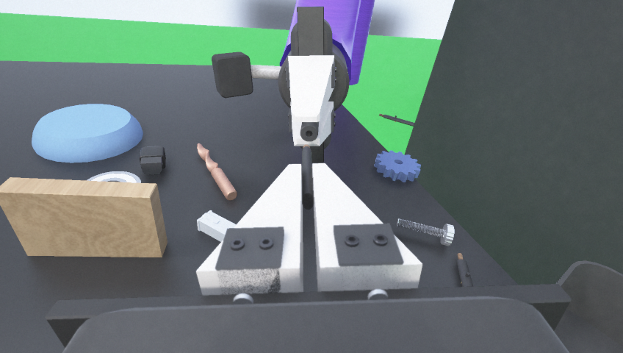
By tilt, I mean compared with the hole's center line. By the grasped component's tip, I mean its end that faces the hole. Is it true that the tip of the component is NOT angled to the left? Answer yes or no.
no
